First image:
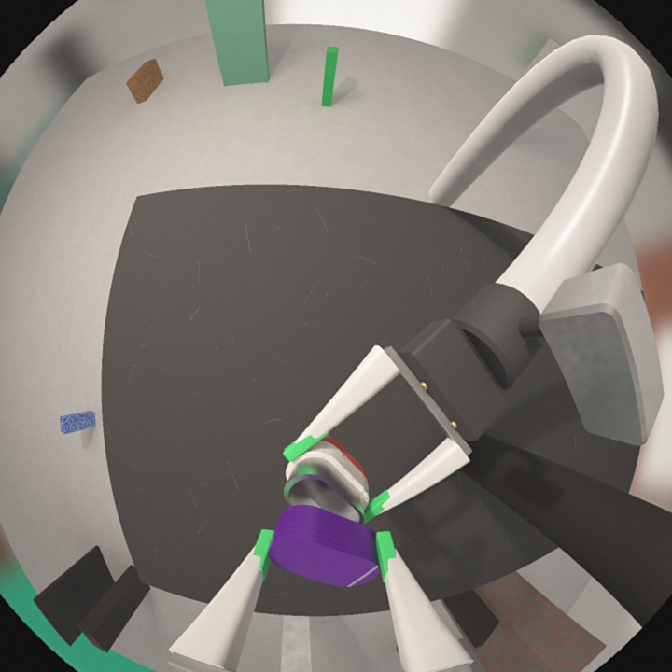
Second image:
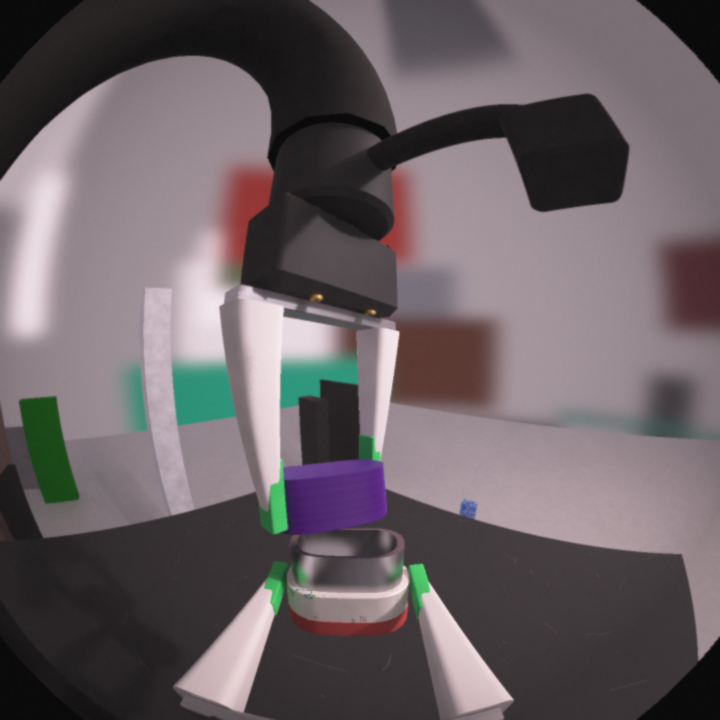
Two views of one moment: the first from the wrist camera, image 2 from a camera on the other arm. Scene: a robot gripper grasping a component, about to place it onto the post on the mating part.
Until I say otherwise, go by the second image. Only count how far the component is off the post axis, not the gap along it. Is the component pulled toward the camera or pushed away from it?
pushed
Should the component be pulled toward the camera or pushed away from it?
pulled
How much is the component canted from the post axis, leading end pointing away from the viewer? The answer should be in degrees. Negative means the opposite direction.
-3
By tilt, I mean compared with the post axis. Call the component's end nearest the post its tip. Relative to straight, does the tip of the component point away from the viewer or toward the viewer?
toward
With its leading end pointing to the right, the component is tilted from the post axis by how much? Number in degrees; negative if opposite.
5
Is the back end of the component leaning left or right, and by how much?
Left, 5°
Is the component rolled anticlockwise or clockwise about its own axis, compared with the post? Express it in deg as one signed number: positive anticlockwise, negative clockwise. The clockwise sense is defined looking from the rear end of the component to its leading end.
20
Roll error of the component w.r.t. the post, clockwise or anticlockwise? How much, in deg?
20° anticlockwise
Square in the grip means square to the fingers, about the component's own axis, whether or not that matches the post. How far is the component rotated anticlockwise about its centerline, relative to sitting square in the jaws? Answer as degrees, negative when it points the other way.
-30
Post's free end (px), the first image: (324, 508)
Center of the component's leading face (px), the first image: (327, 532)
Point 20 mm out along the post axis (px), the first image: (320, 531)
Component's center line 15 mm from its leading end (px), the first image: (325, 552)
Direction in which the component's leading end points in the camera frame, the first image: [0.05, -0.14, 0.99]
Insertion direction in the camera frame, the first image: [0.06, -0.04, 1.00]
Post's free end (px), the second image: (347, 541)
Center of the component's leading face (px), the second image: (328, 517)
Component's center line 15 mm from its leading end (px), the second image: (325, 488)
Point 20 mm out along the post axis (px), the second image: (346, 505)
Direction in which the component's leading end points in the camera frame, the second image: [0.09, 0.98, -0.19]
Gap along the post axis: 11.5 mm
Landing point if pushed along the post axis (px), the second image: (329, 537)
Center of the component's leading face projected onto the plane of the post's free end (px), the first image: (329, 519)
